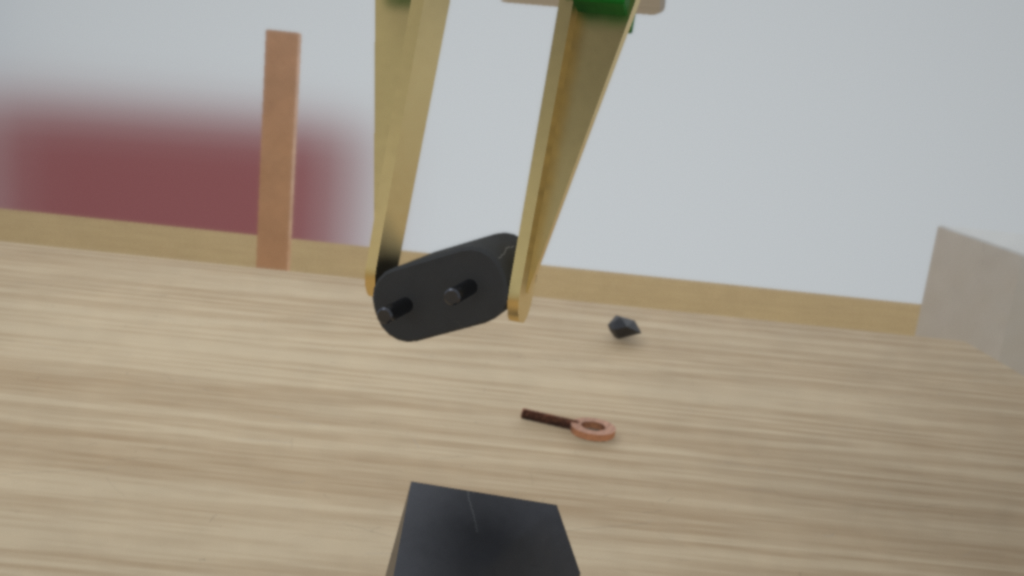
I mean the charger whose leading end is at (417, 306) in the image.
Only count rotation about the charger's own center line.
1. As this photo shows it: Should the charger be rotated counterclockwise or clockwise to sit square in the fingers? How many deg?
24.1 deg clockwise
